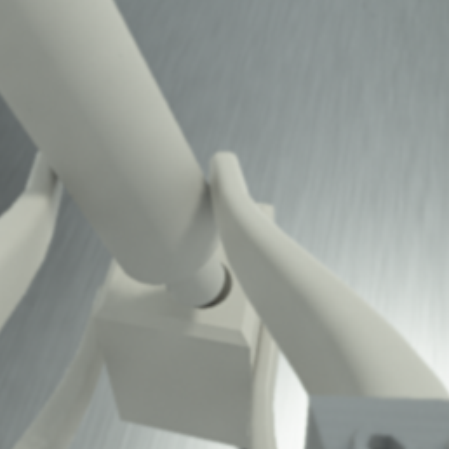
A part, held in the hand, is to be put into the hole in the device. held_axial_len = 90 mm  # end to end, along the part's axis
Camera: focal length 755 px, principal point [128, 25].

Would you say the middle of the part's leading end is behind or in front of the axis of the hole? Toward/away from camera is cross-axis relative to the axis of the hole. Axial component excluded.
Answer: in front

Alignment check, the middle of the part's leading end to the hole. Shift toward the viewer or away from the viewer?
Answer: away

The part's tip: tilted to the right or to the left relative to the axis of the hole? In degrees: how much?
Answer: right, 16°

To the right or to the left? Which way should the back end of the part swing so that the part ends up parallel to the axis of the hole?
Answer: right

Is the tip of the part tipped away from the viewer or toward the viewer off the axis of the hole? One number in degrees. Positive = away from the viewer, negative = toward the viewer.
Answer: 0

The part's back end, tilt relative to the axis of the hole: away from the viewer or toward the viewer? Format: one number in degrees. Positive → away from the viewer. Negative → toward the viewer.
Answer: 0

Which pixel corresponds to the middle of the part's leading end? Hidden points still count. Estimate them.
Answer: [197, 281]

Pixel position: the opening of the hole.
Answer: [202, 282]

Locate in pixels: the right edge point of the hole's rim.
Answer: [232, 279]

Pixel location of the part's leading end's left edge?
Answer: [171, 288]

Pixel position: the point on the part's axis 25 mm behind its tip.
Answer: [154, 209]

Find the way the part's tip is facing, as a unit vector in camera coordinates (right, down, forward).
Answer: [0.38, 0.74, 0.55]

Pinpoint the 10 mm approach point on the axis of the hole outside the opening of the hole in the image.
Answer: [199, 254]

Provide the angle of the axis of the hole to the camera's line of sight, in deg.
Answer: 34°

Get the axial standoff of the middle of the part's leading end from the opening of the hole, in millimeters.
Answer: 7.5 mm

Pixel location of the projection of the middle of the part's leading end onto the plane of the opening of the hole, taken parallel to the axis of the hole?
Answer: [200, 302]

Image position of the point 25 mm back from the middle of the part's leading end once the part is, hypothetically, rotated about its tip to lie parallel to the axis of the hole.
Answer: [188, 203]

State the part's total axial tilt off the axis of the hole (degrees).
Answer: 16°
